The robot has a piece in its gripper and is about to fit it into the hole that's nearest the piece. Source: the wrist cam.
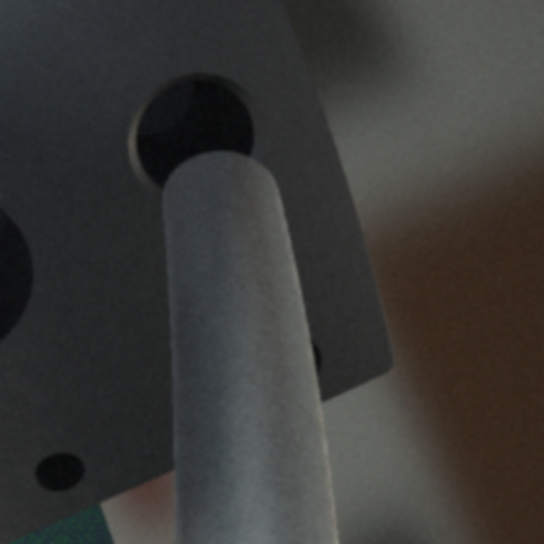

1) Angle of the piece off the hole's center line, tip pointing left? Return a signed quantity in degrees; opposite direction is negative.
-10
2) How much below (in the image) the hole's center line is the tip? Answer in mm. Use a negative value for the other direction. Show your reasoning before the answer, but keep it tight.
Tip at (220, 194), hole at (199, 142)
Gap along the axis ≈ 13.4 mm
Pushed straight in, it lands at (198, 169)
Its miss has a component of 26.7 px toward the bottom of the picture
Scale that way ≈ 4.54 px/mm
Offset = 26.7 / 4.54 = 5.9 mm
Answer: +5.9
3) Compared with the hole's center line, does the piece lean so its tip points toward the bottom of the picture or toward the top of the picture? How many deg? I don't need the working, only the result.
Up, 16°
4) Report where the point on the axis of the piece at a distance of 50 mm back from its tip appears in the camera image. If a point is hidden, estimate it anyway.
(245, 389)
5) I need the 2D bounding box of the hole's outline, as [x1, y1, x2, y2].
[138, 82, 257, 200]
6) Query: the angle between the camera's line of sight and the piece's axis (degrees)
37°
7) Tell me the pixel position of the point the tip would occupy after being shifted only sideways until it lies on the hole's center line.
(220, 165)
